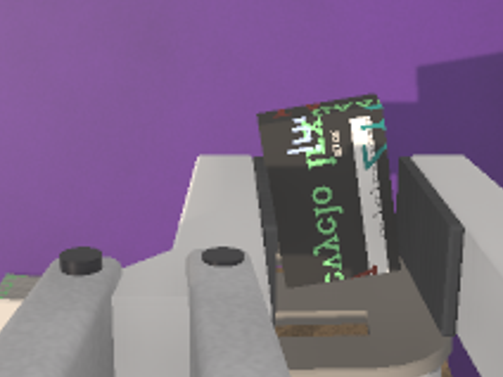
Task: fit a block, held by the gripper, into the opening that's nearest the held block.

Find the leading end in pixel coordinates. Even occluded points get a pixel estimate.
(341, 271)
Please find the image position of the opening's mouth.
(303, 323)
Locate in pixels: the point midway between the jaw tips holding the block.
(329, 200)
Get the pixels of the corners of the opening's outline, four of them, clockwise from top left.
(240, 312), (366, 310), (370, 335), (237, 338)
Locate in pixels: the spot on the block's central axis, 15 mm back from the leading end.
(329, 191)
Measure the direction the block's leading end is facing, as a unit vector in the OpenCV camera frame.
[0.18, 0.90, 0.39]
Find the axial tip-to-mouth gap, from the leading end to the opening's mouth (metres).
0.0097
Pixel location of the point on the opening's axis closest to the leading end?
(301, 272)
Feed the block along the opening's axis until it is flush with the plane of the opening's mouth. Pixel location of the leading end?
(342, 322)
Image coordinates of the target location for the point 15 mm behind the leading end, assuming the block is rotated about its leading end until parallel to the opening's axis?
(339, 187)
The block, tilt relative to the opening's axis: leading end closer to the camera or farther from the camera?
Farther
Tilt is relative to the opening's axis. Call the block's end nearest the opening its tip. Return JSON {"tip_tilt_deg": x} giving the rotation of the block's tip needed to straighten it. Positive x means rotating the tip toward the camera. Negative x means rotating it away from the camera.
{"tip_tilt_deg": 5}
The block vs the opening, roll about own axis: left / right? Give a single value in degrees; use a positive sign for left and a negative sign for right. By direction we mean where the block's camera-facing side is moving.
-4
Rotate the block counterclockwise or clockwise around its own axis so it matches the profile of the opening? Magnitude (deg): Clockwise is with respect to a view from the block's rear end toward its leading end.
4 deg clockwise
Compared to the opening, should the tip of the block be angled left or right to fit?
Left.
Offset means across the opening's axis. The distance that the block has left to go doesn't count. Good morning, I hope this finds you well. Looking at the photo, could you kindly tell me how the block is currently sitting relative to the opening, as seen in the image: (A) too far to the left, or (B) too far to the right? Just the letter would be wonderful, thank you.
B
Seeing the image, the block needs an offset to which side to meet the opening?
The left
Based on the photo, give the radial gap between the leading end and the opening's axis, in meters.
0.0067
